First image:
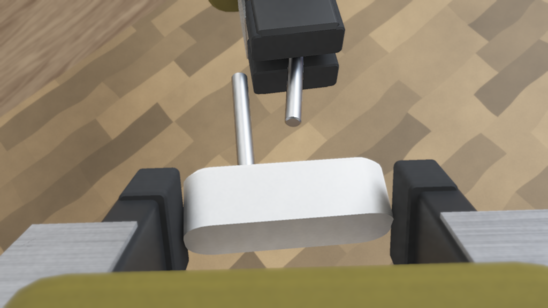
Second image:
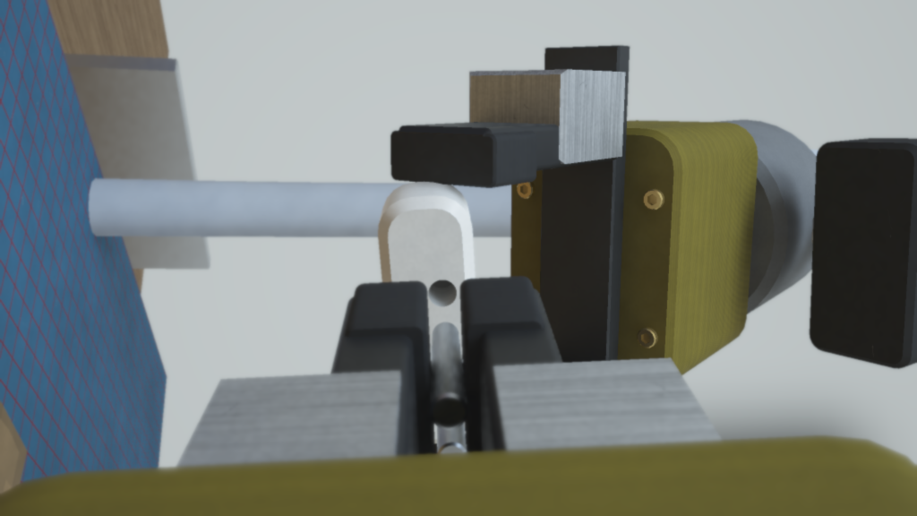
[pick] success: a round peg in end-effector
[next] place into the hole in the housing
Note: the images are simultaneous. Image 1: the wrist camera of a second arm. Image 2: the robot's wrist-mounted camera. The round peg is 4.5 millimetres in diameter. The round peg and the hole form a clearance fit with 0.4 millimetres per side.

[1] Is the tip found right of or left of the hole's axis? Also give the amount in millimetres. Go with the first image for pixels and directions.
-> 2 mm left

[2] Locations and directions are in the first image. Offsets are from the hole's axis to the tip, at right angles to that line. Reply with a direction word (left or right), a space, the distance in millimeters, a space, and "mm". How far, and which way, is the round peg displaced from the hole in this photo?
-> left 2 mm

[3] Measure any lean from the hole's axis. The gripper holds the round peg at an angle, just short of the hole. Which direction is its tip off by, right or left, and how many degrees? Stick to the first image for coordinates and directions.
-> Left, 9 degrees

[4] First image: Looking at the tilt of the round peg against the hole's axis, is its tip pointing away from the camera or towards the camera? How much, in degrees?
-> 1° towards

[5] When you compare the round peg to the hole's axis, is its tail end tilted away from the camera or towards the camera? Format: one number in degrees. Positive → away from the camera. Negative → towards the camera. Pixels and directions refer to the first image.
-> 1
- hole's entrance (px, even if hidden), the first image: (309, 169)
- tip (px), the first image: (292, 122)
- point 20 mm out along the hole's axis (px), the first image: (299, 106)
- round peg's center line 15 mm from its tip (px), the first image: (295, 79)
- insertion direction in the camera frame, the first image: [0.10, 0.84, -0.54]
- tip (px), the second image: (445, 334)
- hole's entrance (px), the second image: (442, 293)
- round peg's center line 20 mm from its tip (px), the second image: (446, 364)
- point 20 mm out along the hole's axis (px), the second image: (444, 332)
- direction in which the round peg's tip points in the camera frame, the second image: [-0.02, -0.12, 0.99]
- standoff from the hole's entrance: 15 mm
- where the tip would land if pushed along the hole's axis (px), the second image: (444, 306)
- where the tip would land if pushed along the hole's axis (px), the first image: (299, 169)

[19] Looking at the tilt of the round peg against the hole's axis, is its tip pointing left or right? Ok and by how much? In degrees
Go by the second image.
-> 0°
